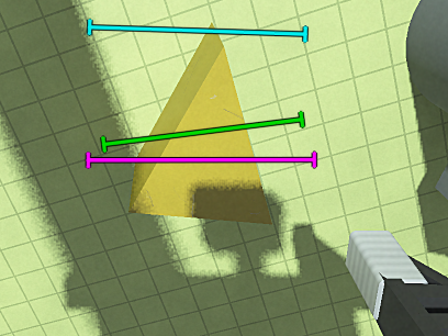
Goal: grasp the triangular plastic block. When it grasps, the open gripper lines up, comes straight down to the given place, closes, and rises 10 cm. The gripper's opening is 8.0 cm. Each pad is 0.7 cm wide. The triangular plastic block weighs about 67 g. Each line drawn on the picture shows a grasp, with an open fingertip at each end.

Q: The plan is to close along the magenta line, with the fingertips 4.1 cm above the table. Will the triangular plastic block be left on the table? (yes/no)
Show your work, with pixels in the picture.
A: Open fingertips: (88, 160) and (314, 159)
Way in: clear.
The fingers overlap it by 0.4 cm from their tips.
Width at the pads: 3.7 cm
Once gripped, the pads press on it about 20° from head-on.
Weight: about 67 g
Center of mass: (203, 140), 0.1 cm horizontally from the middle of where it's gripped
The pads can hold that.
Answer: no
